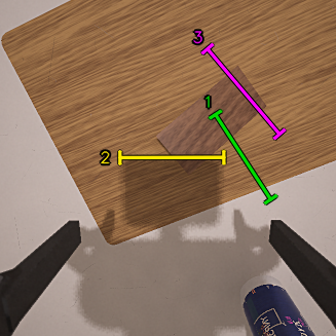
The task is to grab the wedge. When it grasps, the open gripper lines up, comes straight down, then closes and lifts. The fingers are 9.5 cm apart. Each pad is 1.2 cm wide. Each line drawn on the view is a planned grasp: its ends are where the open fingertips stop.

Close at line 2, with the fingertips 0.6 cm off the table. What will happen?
A finger catches its edge, and pushes it aside.
